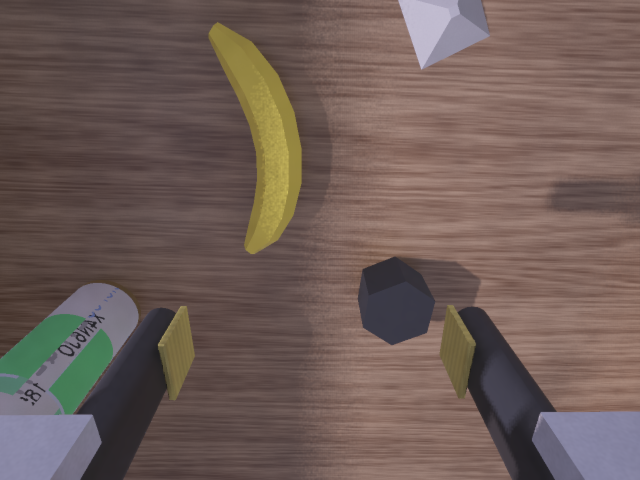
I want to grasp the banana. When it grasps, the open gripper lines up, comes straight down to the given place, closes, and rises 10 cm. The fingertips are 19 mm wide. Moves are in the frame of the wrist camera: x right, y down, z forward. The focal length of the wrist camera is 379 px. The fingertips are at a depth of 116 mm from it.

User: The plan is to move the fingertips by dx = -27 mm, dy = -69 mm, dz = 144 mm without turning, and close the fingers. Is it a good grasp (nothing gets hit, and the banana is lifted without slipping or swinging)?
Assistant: Yes
